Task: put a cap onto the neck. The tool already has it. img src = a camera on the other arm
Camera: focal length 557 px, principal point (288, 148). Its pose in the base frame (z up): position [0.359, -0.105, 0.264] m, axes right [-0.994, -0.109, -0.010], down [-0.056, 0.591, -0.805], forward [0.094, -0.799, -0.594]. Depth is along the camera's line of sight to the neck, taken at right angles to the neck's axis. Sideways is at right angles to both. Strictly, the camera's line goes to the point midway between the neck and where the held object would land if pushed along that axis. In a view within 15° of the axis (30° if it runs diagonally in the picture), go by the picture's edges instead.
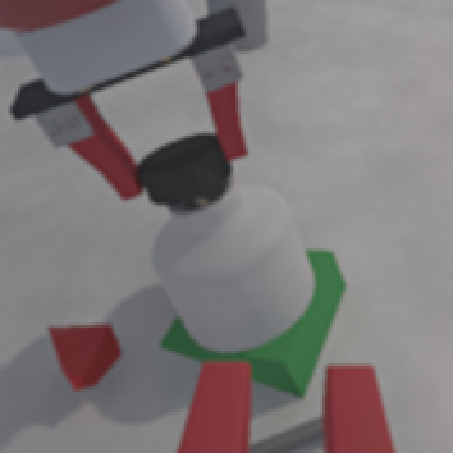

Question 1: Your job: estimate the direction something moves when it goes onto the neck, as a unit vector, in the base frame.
[-0.29, 0.08, -0.95]

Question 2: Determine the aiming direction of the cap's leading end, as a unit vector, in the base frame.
[-0.30, 0.20, -0.93]

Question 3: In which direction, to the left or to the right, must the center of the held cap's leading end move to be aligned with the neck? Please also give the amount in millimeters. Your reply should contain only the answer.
right, 2 mm

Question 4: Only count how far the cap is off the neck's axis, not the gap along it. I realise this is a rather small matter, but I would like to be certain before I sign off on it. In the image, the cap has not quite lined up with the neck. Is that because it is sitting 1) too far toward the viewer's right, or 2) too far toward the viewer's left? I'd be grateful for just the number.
2

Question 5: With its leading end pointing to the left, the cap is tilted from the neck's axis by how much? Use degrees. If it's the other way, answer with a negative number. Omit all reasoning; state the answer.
2

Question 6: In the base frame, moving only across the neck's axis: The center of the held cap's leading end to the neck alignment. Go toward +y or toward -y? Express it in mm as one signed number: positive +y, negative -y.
-2

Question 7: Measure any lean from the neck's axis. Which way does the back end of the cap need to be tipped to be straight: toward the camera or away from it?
The back end needs to be tipped toward the camera.

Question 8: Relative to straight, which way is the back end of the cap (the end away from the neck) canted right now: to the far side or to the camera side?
Far side

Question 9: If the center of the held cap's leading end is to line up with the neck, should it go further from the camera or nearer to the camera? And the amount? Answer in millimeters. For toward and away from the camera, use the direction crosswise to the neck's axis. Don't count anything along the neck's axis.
Can't tell exactly from this view: probably between 8 mm nearer and 3 mm further. A closer look or another angle would help.

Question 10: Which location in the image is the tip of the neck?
(200, 190)

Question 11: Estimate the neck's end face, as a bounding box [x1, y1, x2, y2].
[166, 169, 234, 213]

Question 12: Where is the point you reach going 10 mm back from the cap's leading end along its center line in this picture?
(184, 164)

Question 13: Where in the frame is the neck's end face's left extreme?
(167, 206)

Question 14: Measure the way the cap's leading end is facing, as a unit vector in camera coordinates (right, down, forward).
[0.29, 0.88, 0.37]

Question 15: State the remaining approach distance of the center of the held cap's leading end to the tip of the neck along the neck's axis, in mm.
7 mm

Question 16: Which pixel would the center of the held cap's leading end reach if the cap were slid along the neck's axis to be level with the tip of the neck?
(197, 194)
